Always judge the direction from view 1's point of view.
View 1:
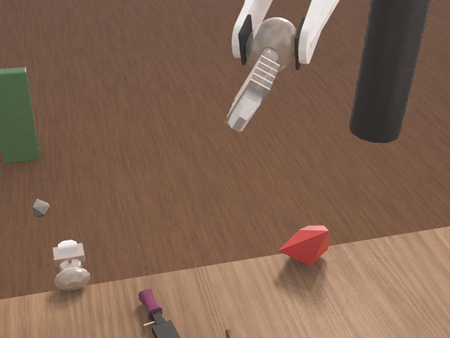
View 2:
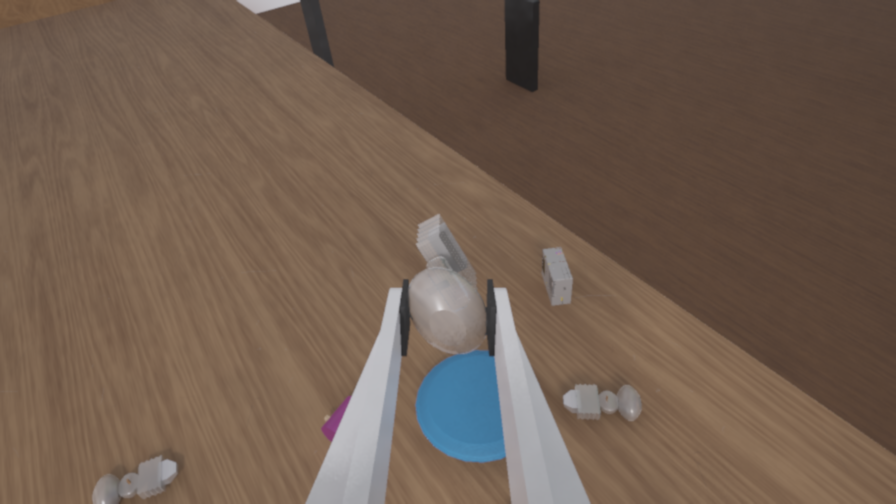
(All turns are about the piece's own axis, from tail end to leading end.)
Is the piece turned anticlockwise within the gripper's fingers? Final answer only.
no

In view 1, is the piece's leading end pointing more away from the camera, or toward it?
toward
